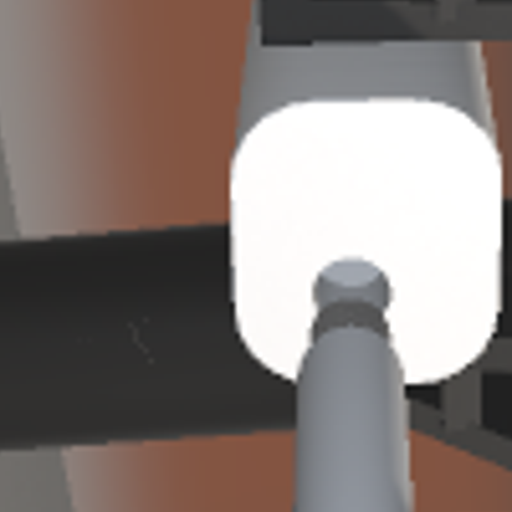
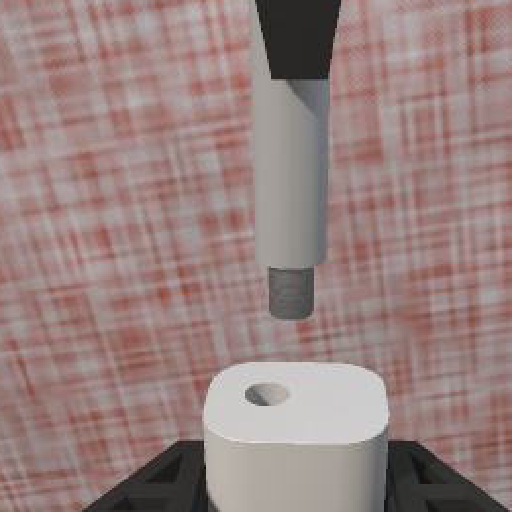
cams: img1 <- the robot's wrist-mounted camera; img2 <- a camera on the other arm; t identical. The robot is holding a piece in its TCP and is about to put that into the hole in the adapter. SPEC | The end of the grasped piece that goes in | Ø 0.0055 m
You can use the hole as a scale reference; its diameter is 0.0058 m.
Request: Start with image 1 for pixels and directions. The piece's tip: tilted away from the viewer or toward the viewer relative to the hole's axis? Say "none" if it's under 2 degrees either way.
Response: none

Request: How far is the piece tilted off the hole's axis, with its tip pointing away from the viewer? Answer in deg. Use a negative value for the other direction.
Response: 0

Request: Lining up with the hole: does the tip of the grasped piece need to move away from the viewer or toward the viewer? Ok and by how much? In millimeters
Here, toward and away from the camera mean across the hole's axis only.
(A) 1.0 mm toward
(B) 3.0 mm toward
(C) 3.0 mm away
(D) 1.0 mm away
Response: C
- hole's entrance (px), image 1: (351, 293)
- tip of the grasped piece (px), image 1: (350, 332)
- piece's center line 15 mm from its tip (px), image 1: (351, 449)
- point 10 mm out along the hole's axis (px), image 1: (352, 360)
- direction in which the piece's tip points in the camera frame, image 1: [0.01, -0.47, 0.88]
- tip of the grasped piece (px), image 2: (291, 311)
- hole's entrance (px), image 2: (267, 393)
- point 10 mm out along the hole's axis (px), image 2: (266, 323)
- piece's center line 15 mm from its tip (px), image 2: (290, 190)
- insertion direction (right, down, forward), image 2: [0.01, 0.90, 0.43]
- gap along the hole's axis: 11.6 mm
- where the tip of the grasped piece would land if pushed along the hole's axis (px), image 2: (291, 393)
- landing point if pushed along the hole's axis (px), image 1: (349, 256)
